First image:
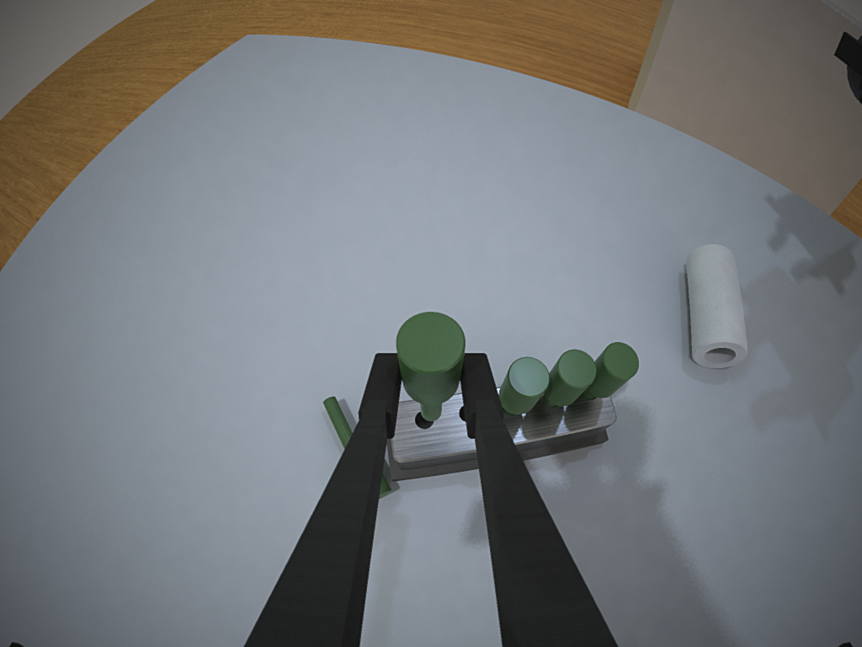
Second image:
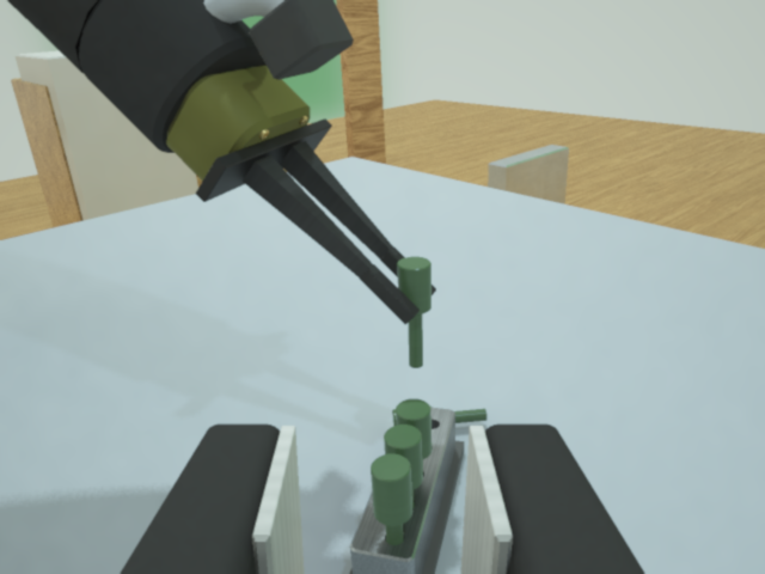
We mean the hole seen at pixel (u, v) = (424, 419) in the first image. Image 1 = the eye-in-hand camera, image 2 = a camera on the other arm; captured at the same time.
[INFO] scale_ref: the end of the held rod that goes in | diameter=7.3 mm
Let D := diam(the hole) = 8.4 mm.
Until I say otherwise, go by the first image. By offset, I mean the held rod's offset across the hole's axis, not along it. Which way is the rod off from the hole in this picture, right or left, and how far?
Right, 3 mm
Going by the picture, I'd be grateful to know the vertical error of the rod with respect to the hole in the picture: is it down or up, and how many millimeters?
Down, 7 mm
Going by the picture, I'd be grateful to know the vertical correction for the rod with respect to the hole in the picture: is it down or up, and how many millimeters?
Up, 7 mm
